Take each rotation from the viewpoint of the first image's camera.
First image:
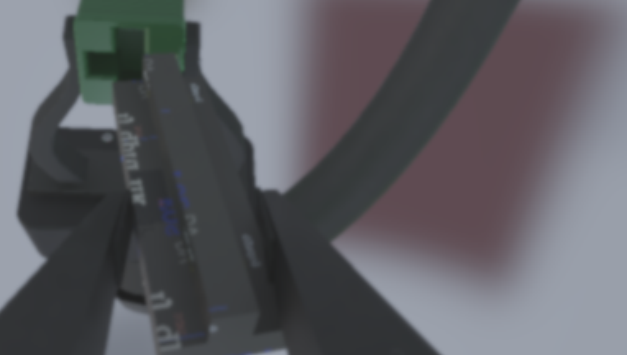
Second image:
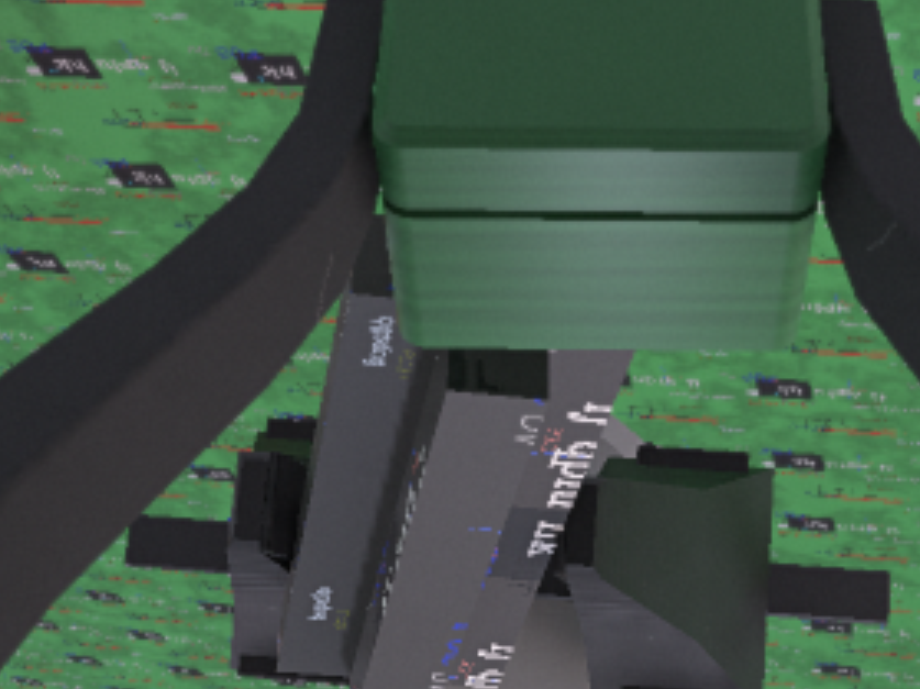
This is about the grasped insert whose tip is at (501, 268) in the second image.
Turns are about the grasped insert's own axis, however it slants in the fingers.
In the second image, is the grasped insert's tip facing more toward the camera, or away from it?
Toward

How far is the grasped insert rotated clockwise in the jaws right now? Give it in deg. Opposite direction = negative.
5.3
